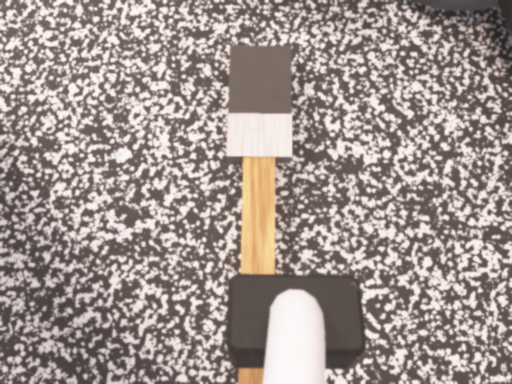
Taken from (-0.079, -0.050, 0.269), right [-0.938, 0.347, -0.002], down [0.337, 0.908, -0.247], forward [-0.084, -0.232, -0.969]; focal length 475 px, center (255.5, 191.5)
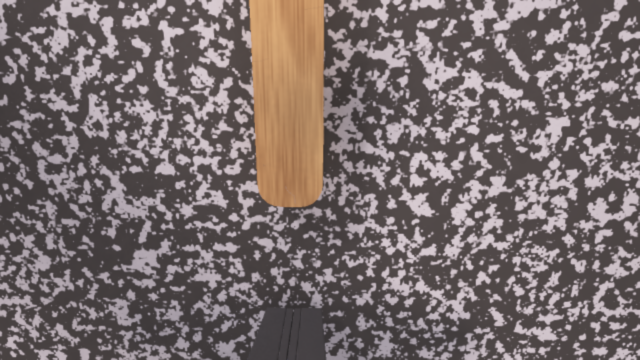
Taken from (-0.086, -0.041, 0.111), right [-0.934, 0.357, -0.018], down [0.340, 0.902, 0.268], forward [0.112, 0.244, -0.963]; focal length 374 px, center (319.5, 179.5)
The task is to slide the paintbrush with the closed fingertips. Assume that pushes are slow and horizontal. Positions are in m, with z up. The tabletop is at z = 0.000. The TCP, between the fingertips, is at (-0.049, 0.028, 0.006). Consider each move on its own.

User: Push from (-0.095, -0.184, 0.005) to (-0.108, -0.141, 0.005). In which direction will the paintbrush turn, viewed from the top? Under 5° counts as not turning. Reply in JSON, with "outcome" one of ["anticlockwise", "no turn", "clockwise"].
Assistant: {"outcome": "clockwise"}

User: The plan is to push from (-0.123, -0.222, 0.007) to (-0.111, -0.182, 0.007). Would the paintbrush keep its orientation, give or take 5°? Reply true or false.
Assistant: true

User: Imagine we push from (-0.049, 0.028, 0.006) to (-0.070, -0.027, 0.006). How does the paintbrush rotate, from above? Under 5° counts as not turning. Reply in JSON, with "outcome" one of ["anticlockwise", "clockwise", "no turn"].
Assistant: {"outcome": "no turn"}
